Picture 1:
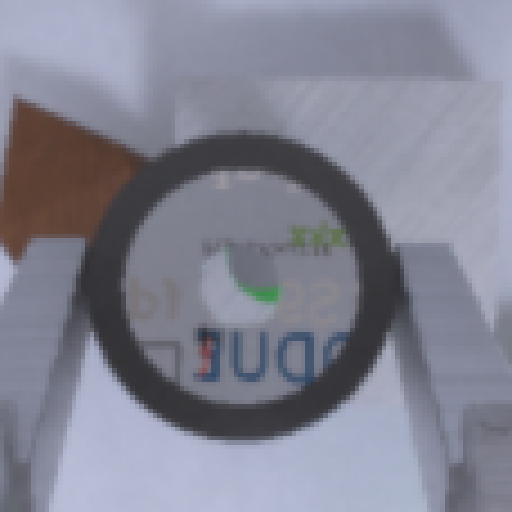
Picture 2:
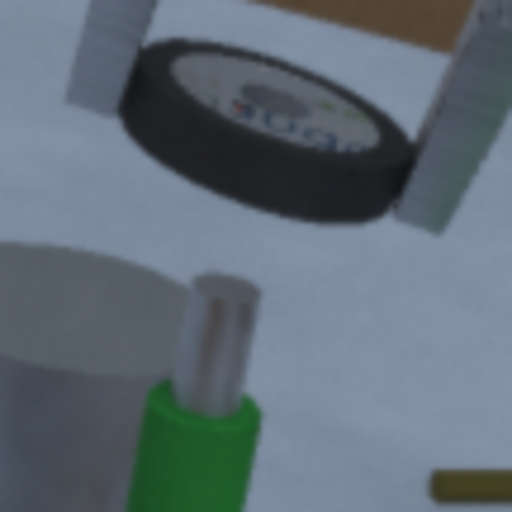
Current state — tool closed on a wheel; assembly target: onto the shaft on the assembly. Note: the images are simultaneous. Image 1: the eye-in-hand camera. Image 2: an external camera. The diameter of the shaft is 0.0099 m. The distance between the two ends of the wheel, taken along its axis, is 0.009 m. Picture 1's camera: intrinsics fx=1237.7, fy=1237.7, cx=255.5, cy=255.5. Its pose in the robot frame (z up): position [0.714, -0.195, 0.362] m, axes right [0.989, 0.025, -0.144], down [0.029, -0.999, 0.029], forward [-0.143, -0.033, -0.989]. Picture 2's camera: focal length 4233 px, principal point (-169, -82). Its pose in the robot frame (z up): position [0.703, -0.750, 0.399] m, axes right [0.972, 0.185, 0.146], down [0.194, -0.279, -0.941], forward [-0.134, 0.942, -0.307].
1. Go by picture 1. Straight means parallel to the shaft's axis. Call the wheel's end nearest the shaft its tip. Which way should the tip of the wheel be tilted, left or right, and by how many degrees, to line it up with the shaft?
Right, 9 degrees

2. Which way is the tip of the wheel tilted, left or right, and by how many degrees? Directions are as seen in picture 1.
Left, 9 degrees

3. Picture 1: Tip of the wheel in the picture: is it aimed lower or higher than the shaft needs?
lower

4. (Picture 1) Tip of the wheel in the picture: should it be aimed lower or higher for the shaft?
higher

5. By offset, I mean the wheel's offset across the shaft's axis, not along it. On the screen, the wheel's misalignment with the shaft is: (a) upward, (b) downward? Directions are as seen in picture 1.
(b) downward

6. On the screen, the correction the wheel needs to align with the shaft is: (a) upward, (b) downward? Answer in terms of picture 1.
(a) upward
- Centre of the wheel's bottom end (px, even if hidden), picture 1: (241, 285)
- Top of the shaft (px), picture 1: (260, 257)
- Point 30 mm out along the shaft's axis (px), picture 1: (226, 264)
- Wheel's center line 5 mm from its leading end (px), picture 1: (241, 286)
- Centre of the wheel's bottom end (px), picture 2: (253, 161)
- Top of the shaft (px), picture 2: (227, 287)
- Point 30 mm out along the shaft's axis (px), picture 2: (265, 86)
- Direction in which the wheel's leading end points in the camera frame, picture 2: [-0.30, 0.91, 0.29]
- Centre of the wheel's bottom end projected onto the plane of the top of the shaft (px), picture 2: (227, 296)
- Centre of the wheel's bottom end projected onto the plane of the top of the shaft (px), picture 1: (262, 278)
